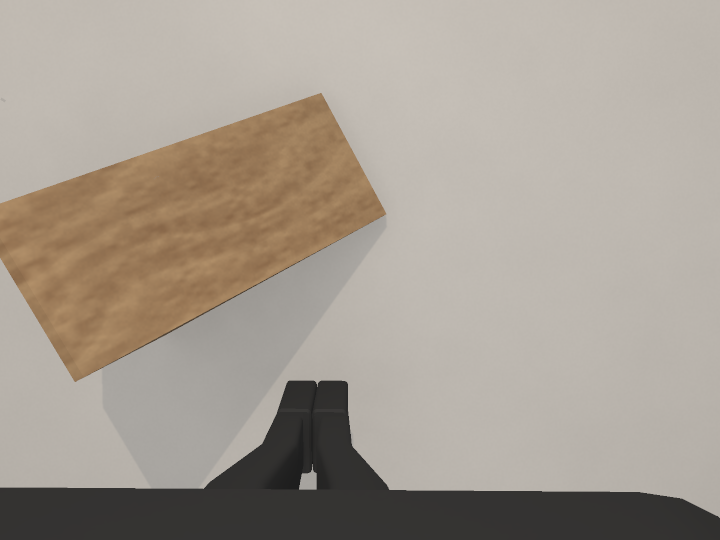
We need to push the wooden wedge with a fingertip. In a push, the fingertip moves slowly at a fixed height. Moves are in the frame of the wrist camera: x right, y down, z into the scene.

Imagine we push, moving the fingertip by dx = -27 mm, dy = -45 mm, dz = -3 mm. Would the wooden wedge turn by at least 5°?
Yes

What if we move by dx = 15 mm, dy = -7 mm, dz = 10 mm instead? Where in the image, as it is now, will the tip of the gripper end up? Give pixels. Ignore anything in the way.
[376, 372]
